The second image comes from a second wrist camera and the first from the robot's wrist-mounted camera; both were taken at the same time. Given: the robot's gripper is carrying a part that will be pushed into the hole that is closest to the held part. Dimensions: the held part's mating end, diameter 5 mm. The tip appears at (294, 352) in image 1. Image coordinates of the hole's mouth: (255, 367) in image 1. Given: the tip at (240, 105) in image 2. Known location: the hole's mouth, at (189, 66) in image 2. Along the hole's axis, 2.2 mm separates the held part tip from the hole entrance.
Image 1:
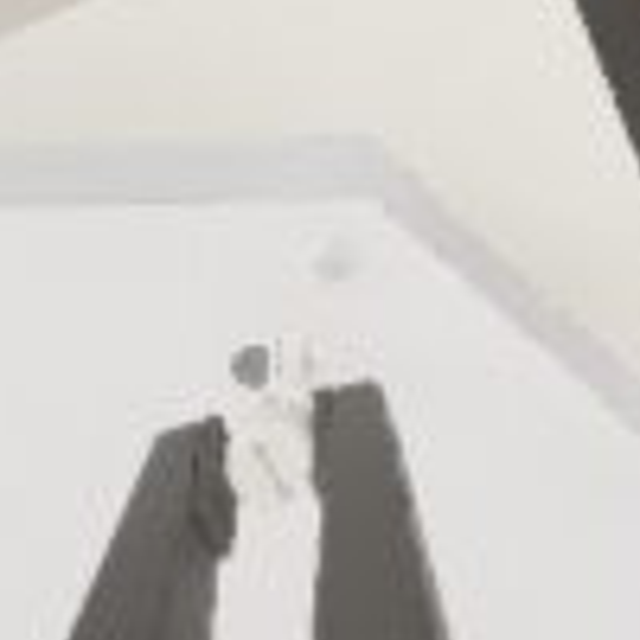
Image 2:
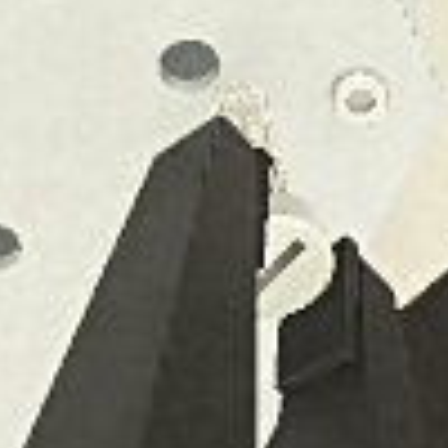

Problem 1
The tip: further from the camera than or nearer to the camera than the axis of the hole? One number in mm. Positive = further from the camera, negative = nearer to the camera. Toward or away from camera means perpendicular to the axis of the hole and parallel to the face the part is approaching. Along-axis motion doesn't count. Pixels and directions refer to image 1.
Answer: -3.3
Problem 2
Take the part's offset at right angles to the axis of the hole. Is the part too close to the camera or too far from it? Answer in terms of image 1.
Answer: Too close
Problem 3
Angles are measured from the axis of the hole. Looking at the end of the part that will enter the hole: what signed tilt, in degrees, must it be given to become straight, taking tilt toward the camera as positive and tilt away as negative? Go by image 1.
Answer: 3.7°
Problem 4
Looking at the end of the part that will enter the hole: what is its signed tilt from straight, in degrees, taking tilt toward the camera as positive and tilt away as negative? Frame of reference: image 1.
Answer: -3.7°
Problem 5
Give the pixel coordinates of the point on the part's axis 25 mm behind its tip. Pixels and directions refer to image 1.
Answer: (276, 458)
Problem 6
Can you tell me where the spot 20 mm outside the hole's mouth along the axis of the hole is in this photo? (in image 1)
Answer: (249, 463)
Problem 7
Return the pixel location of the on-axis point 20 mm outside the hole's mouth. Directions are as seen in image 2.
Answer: (198, 195)
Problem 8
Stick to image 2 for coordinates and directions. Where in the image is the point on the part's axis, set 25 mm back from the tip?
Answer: (271, 254)
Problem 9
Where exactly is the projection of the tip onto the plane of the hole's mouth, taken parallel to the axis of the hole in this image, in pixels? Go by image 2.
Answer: (239, 91)
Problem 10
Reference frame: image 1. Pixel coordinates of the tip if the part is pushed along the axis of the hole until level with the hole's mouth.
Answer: (295, 342)
